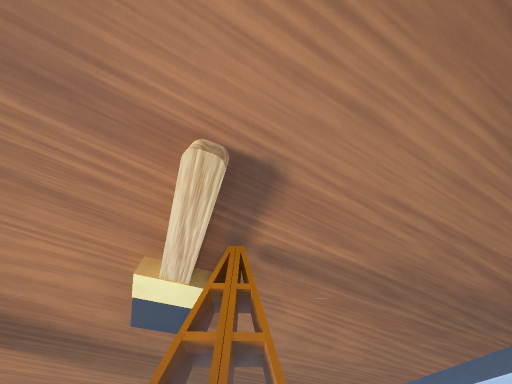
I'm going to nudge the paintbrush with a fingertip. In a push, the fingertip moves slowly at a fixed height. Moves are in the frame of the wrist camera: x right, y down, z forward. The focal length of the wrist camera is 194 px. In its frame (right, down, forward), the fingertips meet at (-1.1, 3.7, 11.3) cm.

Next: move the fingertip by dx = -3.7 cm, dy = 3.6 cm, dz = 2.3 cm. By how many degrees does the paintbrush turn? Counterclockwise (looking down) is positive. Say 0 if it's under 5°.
-16
